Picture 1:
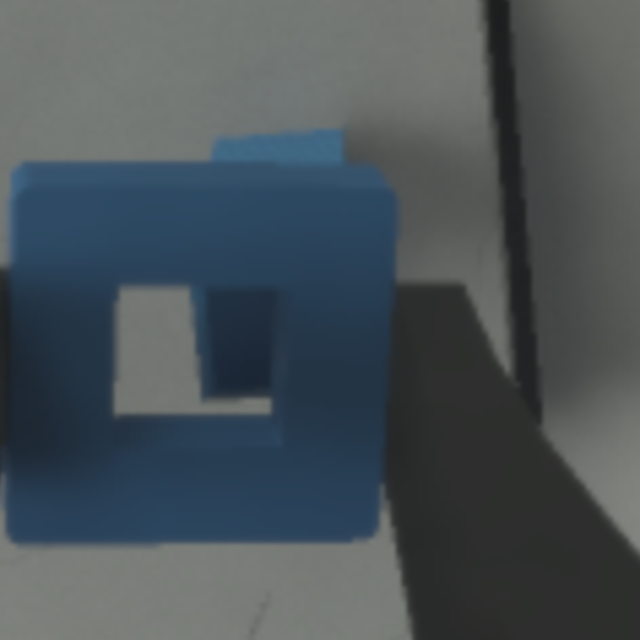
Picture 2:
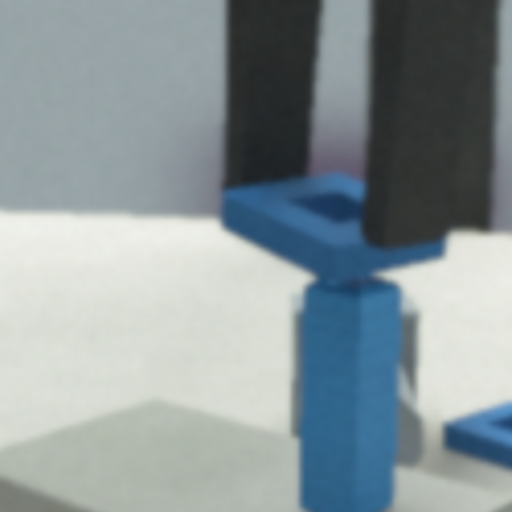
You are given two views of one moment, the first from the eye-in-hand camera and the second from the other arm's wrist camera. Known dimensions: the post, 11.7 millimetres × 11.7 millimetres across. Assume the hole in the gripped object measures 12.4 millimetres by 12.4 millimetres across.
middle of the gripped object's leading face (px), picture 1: (191,337)
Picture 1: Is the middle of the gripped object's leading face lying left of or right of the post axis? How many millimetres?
5.7 mm left
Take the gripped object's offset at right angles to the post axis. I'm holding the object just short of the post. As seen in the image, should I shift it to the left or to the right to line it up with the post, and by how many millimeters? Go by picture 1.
To the right, 5.7 mm
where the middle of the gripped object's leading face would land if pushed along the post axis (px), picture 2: (331,272)
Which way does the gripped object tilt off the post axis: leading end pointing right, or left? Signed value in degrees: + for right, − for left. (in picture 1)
-11
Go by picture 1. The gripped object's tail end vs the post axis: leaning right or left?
right
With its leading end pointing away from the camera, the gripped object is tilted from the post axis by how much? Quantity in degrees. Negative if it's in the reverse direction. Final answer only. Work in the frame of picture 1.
0
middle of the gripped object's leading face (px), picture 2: (332,243)
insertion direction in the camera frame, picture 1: [0.06, -0.20, 0.98]
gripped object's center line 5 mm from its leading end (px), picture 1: (199,361)
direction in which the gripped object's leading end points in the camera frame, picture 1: [-0.12, -0.23, 0.97]
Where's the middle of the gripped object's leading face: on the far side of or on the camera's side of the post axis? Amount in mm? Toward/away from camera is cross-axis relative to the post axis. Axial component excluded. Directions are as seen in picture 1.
0.1 mm to the camera's side
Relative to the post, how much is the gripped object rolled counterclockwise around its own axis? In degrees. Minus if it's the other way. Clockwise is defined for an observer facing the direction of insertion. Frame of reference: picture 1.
-8
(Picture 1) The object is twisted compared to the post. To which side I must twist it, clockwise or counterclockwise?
Counterclockwise
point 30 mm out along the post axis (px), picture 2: (357,93)
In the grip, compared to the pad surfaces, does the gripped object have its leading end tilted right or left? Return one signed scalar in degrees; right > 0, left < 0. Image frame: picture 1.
-7
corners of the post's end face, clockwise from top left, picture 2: (313,279), (347,270), (392,278), (359,288)
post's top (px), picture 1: (268,330)
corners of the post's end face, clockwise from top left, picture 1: (202,277), (323,267), (334,382), (214,391)
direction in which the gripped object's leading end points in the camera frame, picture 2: [-0.11, 0.89, 0.45]
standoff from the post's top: 4.9 mm
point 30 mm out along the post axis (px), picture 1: (251,476)
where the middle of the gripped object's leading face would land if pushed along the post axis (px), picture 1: (195,317)
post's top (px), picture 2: (353,279)
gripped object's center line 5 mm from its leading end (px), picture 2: (336,214)
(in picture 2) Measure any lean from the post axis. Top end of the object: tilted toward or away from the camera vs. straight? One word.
toward
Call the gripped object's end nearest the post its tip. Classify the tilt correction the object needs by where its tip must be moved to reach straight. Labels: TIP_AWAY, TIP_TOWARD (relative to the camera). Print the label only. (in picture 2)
TIP_TOWARD
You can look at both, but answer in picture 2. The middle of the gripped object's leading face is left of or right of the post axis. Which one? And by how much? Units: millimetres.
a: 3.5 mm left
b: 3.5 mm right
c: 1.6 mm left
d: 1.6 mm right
a
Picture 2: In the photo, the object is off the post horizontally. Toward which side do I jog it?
The right side
